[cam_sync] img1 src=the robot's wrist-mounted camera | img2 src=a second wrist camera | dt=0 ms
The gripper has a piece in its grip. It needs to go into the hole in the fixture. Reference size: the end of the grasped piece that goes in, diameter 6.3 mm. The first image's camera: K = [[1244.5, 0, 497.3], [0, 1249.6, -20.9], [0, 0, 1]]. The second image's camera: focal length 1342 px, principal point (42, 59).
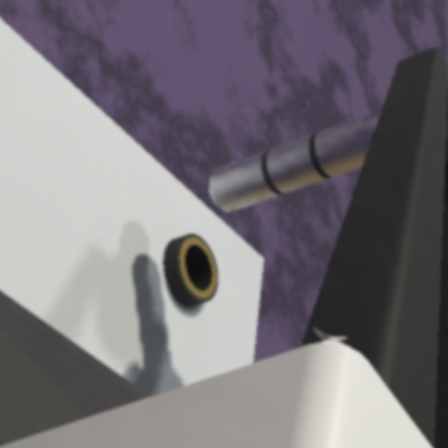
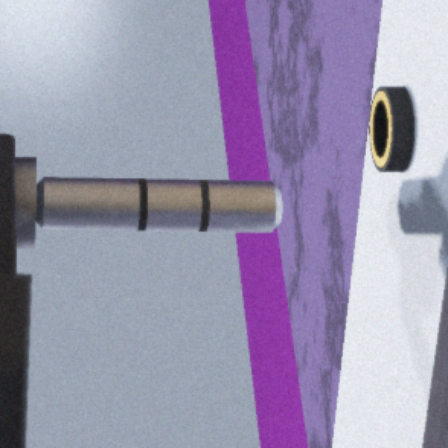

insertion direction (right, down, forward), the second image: [1.00, 0.02, 0.03]
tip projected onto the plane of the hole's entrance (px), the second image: (365, 208)
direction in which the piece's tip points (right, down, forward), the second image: [1.00, 0.02, 0.03]
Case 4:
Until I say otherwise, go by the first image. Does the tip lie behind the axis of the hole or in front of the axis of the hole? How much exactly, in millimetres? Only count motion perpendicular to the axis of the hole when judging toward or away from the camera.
7 mm in front
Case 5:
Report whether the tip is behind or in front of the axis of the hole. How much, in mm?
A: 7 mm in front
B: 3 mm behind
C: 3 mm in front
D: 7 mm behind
A
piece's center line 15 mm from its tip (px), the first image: (311, 159)
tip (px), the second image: (278, 206)
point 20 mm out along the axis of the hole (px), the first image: (316, 228)
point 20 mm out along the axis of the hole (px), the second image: (213, 125)
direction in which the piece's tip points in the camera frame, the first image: [-0.90, 0.34, 0.26]
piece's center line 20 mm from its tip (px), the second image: (116, 204)
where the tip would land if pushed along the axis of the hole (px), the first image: (153, 214)
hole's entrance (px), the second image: (380, 128)
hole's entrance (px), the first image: (198, 267)
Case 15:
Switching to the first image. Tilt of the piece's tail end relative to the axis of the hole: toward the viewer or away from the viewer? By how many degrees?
0°
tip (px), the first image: (218, 191)
